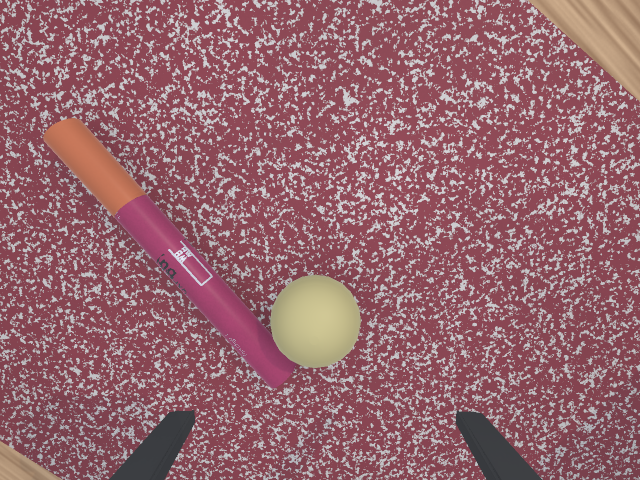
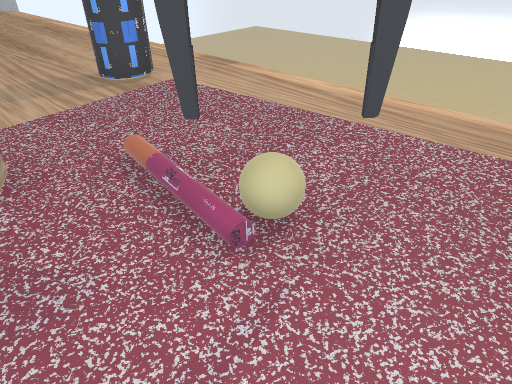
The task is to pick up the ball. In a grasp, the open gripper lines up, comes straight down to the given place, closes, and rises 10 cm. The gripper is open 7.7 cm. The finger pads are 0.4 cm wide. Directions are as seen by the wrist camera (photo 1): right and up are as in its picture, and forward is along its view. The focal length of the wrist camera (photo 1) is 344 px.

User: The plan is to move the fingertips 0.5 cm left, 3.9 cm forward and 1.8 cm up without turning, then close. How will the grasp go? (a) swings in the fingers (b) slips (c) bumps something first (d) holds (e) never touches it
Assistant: d

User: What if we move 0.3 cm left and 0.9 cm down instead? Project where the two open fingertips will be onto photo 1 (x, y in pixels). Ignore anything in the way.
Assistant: [184, 445] and [444, 446]

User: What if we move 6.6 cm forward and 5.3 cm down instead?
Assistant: [244, 455] and [402, 455]

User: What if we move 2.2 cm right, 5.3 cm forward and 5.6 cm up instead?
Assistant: [287, 231] and [459, 230]

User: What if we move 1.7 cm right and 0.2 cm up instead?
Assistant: [251, 410] and [513, 411]
